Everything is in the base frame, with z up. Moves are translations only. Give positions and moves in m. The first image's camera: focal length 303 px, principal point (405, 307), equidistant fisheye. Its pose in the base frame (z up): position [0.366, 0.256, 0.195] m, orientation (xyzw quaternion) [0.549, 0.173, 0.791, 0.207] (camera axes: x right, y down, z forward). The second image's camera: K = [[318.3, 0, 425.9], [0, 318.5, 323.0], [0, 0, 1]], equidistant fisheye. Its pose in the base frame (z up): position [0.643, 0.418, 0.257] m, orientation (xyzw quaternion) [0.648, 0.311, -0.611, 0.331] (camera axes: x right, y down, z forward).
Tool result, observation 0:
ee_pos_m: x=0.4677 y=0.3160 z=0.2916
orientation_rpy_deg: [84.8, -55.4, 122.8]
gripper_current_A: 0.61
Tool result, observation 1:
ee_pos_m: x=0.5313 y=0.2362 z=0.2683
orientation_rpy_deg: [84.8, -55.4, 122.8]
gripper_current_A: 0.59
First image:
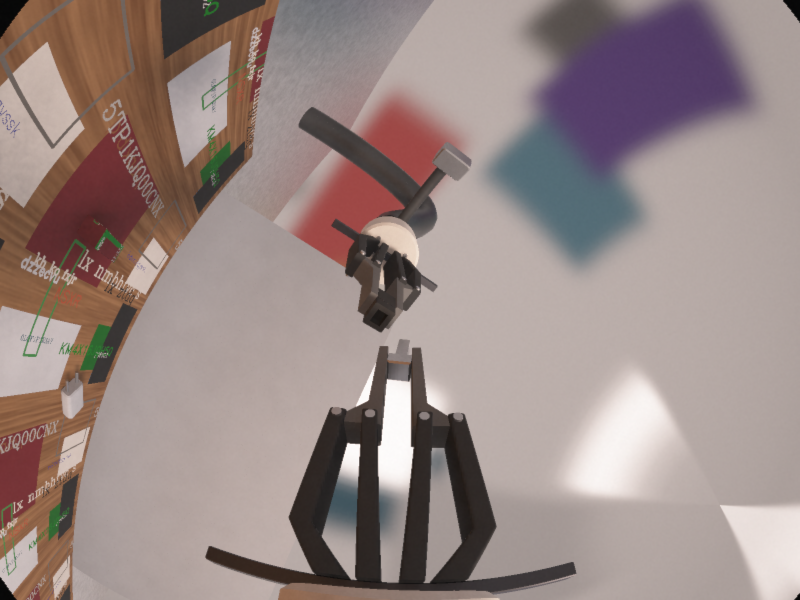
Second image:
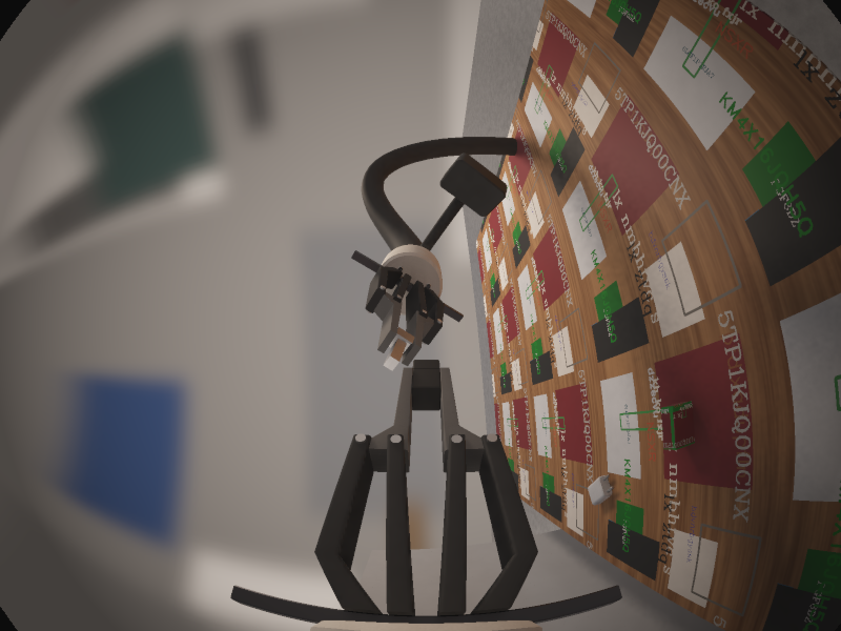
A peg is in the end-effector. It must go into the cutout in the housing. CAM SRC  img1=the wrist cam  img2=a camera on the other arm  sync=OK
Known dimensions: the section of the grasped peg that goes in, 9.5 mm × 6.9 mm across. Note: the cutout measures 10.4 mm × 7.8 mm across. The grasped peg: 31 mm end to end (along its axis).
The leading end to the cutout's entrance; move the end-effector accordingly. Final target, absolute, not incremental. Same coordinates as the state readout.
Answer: x=0.5418 y=0.2430 z=0.2469

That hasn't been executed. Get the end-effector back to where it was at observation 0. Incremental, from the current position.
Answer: x=-0.0636 y=0.0798 z=0.0233

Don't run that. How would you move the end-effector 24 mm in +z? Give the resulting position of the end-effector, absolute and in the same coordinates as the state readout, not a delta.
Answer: x=0.5313 y=0.2362 z=0.2923
